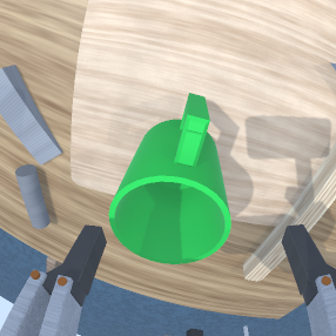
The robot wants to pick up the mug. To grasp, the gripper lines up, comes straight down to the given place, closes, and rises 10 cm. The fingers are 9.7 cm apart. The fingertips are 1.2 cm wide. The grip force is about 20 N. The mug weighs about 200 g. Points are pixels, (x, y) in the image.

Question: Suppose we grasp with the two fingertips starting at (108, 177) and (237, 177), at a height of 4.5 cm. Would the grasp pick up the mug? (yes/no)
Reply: yes
